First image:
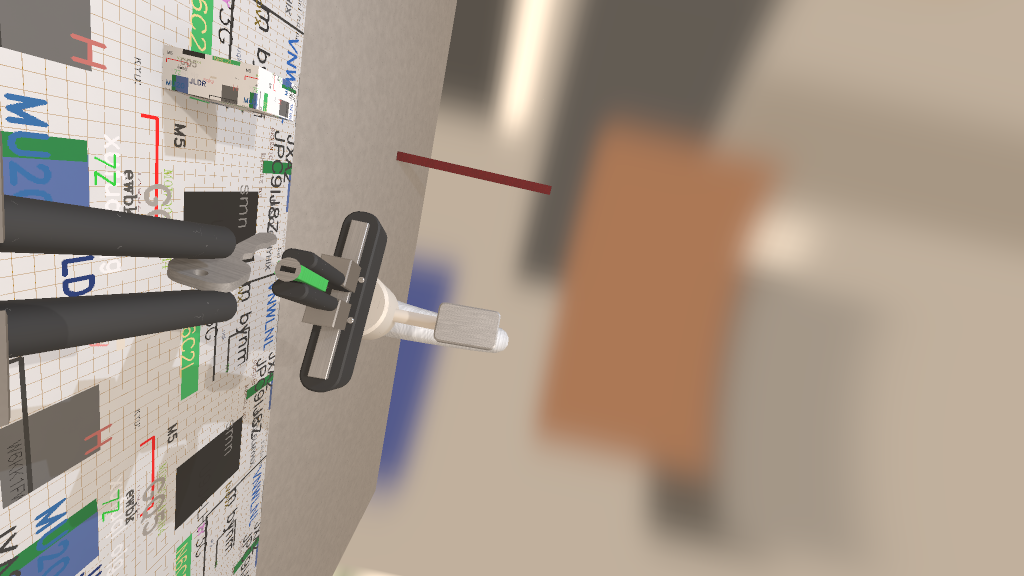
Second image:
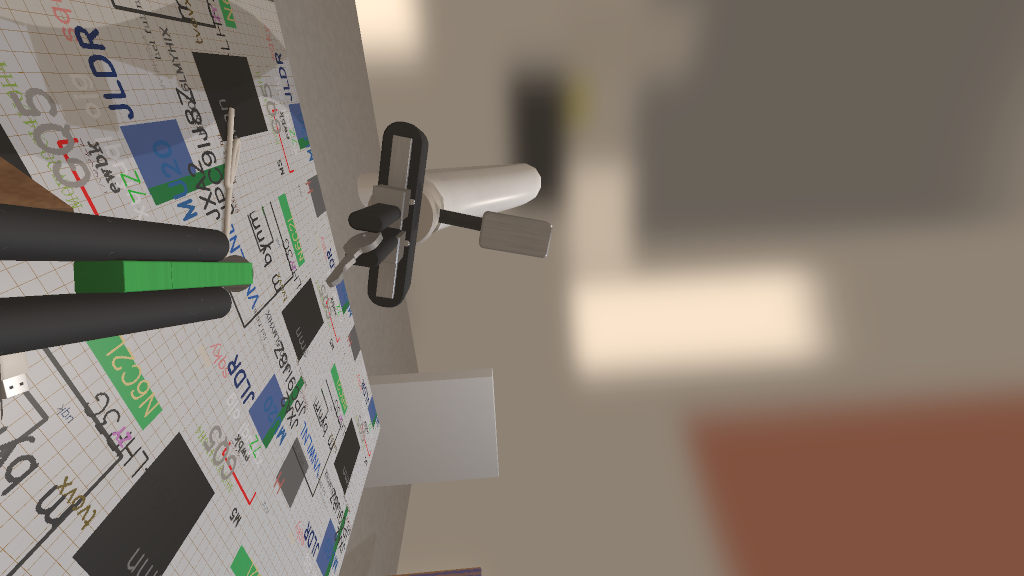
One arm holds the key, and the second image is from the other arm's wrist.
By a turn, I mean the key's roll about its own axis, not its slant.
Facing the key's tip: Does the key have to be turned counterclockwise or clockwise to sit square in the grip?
clockwise
